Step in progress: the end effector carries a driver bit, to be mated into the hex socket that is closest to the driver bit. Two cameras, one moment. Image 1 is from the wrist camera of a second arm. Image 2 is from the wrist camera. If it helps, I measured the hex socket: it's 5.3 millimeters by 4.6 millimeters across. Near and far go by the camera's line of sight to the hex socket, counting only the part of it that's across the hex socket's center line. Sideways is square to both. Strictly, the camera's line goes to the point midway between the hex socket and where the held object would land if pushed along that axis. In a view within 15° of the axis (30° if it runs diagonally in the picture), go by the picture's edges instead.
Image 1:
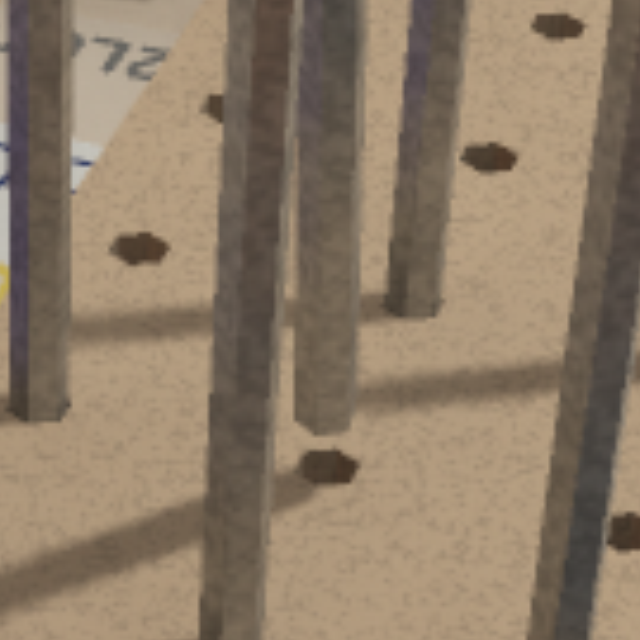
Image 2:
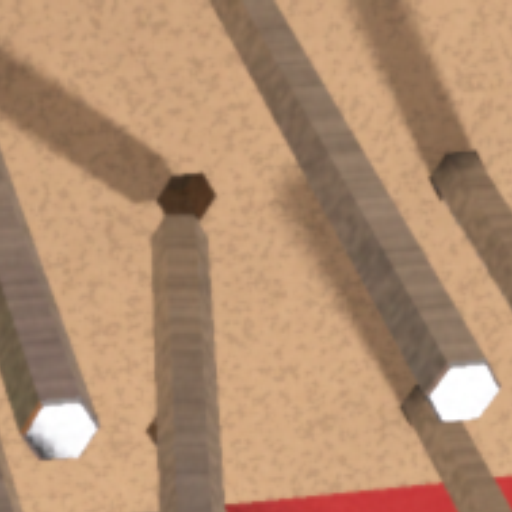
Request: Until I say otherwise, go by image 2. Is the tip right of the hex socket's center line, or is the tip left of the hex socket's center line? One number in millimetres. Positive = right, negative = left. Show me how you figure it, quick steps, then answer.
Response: Tip at (179, 235), hex socket at (186, 198)
Gap along the axis ≈ 5.8 mm
Pushed straight in, it lands at (163, 201)
Its miss has a component of 21.7 px left
Scale that way ≈ 12.02 px/mm
Offset = 21.7 / 12.02 = 1.8 mm
Final answer: -1.8
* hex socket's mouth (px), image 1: (326, 467)
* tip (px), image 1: (325, 417)
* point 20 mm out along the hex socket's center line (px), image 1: (344, 234)
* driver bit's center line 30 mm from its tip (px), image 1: (331, 96)
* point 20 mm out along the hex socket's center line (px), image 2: (244, 323)
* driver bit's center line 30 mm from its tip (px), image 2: (189, 445)
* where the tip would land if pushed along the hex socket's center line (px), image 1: (320, 482)
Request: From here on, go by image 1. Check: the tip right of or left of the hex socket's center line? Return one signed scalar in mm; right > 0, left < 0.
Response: -0.4
